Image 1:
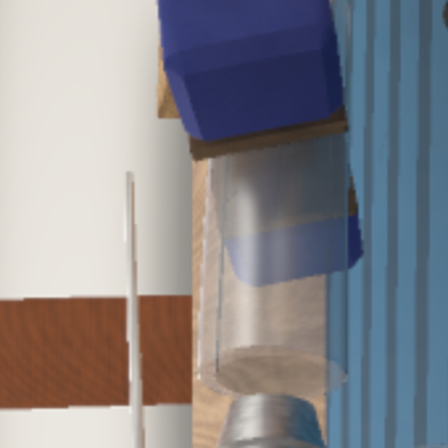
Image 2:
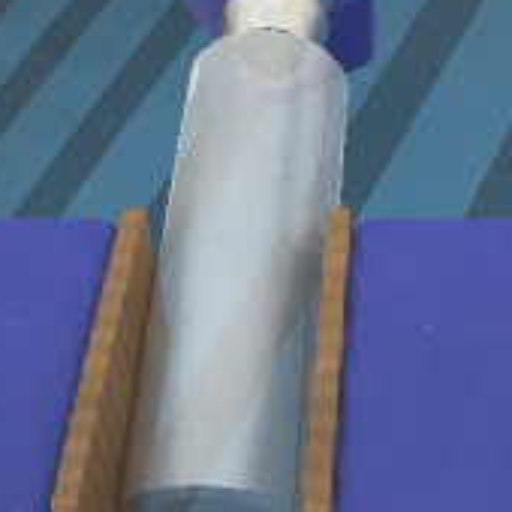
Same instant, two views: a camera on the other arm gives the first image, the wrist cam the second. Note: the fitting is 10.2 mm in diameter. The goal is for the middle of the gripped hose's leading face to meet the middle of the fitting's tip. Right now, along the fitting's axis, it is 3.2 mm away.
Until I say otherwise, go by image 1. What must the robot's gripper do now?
It's lined up and straight, so slide it straight on.
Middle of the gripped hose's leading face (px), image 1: (272, 377)
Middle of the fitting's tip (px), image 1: (272, 409)
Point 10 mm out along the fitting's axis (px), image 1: (275, 310)
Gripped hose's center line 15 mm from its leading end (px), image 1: (276, 235)
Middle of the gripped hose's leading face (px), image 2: (269, 84)
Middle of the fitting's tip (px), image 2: (271, 59)
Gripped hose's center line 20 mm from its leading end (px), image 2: (247, 267)
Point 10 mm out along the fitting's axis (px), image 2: (261, 142)
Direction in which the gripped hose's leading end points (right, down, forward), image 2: [0.02, -0.79, 0.61]
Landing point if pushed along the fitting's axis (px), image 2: (272, 58)
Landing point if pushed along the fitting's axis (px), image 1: (271, 409)
